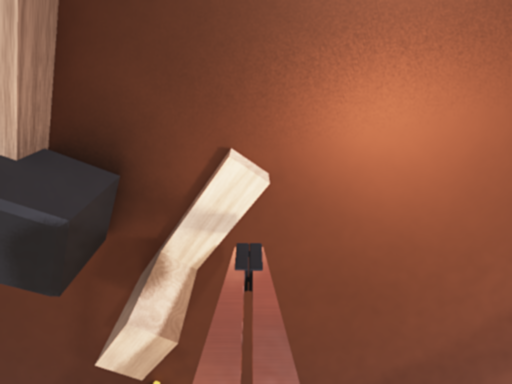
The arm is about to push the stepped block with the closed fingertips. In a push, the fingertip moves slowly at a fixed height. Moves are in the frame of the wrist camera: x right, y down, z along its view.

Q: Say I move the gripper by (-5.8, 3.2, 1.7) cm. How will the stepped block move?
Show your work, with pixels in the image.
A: The push goes from (249, 253) to (151, 301).
In the image, it goes mostly left.
The center of mass is at (171, 277). Projected to the push's height, it's at (164, 296).
The push's line passes through the center of mass.
Pushing left, through the center of mass, slides it with almost no turn.
Answer: It slides along with almost no turn.

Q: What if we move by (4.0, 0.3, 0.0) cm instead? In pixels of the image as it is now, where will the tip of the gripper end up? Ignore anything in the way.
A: (324, 259)

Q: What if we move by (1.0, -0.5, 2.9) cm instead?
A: (265, 234)

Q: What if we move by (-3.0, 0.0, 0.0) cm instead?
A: (191, 253)
